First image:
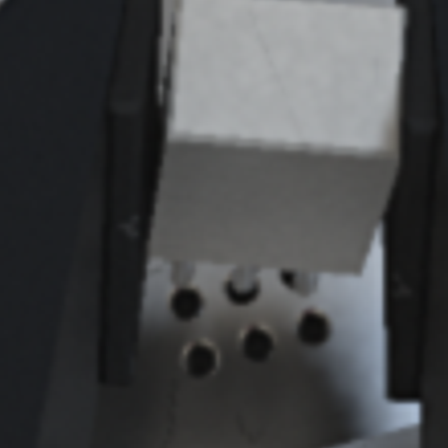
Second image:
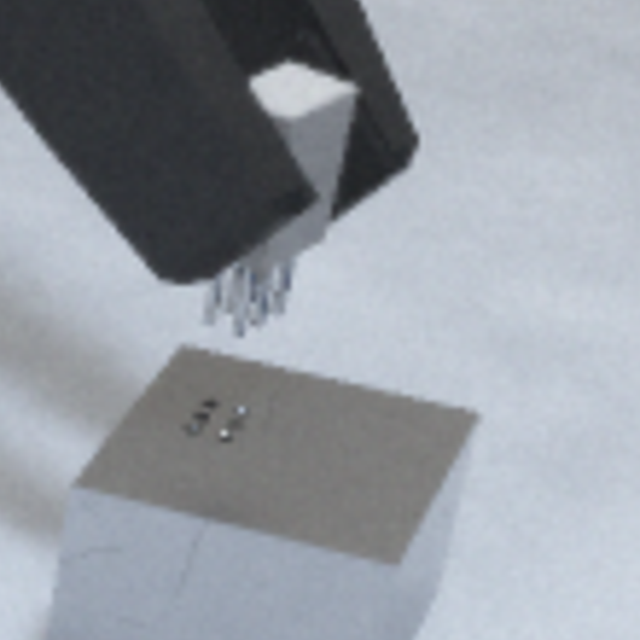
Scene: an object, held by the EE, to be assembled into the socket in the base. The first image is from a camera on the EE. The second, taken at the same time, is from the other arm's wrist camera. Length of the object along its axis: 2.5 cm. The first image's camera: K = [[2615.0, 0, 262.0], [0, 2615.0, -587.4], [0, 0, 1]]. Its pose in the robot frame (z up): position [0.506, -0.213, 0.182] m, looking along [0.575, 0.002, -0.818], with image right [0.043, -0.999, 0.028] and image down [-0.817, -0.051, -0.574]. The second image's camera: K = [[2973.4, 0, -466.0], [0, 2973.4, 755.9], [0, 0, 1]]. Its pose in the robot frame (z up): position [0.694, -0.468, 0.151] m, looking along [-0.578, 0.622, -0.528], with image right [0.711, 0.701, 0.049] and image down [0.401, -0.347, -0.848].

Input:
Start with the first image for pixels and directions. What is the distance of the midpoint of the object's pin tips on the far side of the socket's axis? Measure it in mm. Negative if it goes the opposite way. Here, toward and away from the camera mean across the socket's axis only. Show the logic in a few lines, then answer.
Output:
The first image: tip at [244, 249], socket at [249, 314]
The second image: tip at [243, 317], socket at [218, 420]
Let g be the gap along the axis, d the offset away from the first image's camera, and s the offset to the right in the first image
s ≈ -0.6 mm
In the first image it looks 3.5 mm out along the axis: 0.28 g + 0.96 d + 0.01 s = 3.5
In the second image it looks 10.5 mm out along the axis: 0.91 g - 0.21 d - 0.35 s = 10.5
Solving: g = 11.4 mm, d = 0.3 mm
So: 0.3
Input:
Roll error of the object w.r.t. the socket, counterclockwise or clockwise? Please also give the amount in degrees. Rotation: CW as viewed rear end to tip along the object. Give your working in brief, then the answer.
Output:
Across its tip, its midline runs from [174, 243] to [314, 255]
Matched to the socket, that would run from [177, 266] to [311, 232]
So it's rolled about 19° clockwise
So: clockwise, 19°
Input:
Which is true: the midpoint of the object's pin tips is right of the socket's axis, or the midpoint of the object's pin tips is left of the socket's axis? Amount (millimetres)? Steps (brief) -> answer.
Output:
Tip at [244, 249], socket at [249, 314]
Gap along the axis ≈ 11.4 mm
Pushed straight in, it lands at [240, 308]
Its miss has a component of 9.5 px left
Scale that way ≈ 16.56 px/mm
Offset = 9.5 / 16.56 = 0.6 mm
So: left, 0.6 mm
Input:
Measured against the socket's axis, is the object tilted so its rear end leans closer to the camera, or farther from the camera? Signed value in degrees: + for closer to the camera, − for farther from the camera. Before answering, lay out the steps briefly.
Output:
If it were straight, the object would be seen about 17° from end-on
It's seen about 21° from end-on
Its rear end leans 21 - 17 = 4° farther from the camera, so its tip points closer to the camera
So: -4
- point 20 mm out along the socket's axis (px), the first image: [258, 206]
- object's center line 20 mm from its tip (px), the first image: [278, 108]
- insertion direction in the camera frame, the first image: [-0.03, 0.57, 0.82]
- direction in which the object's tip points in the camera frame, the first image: [-0.09, 0.61, 0.79]
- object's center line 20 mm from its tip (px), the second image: [280, 135]
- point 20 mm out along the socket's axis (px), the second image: [252, 238]
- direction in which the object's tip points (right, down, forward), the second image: [-0.04, 0.80, 0.59]
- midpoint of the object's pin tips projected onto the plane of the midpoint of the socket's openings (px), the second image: [224, 419]
